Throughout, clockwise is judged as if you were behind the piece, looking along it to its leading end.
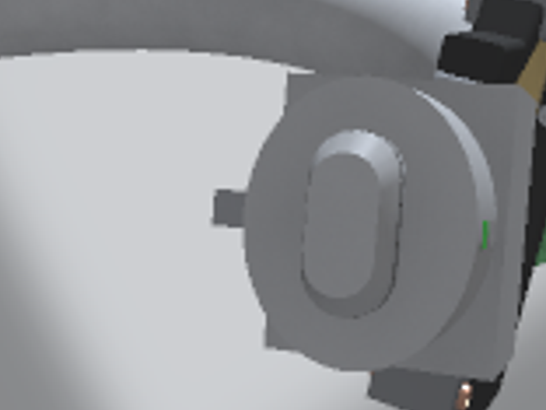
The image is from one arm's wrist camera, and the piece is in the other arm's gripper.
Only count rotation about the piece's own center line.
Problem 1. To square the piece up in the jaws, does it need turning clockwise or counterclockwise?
counterclockwise

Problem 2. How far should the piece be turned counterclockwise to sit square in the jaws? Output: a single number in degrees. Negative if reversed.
11
